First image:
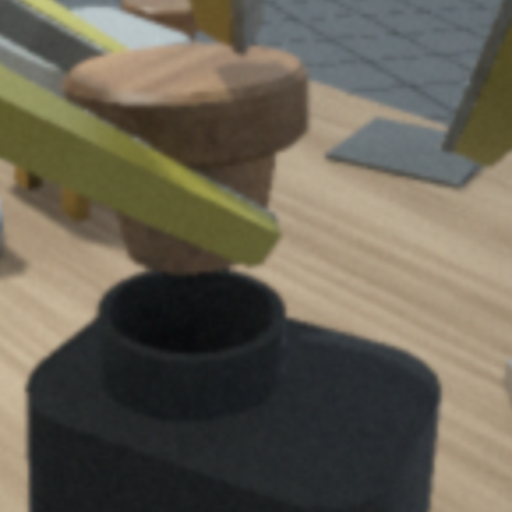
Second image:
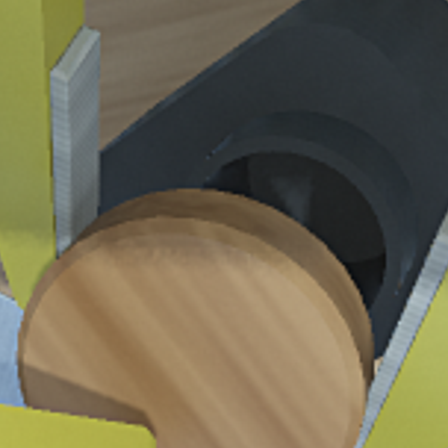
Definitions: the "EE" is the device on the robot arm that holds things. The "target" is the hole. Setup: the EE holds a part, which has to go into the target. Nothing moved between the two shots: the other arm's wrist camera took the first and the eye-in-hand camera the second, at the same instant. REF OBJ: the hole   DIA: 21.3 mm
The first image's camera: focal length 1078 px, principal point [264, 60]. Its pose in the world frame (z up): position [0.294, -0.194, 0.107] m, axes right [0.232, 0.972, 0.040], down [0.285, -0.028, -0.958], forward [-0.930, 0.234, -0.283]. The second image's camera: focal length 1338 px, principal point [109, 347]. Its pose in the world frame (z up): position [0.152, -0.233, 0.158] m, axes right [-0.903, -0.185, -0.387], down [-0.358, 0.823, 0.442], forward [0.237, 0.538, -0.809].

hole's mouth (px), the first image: [192, 309]
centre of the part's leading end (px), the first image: [194, 246]
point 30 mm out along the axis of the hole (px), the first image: [197, 87]
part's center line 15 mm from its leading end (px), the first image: [188, 130]
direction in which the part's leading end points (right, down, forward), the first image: [0.03, 0.98, 0.21]
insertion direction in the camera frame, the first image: [-0.04, 0.96, 0.28]
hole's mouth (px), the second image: [282, 250]
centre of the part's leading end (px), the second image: [239, 282]
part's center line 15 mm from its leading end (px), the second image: [203, 348]
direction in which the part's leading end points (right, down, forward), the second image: [0.29, -0.43, 0.85]
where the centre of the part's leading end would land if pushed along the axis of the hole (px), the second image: [269, 244]
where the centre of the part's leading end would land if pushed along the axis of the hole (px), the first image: [192, 315]
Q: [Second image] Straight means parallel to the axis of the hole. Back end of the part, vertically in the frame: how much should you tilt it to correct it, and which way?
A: 1.9°, down
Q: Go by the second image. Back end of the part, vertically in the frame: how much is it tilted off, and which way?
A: 1.9°, up
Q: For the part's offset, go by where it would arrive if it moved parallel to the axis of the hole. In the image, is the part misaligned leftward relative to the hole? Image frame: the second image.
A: Yes
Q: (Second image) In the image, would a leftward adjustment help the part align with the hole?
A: No
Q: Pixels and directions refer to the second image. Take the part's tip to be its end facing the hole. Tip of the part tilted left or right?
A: Left
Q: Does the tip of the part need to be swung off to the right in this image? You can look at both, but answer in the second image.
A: Yes.
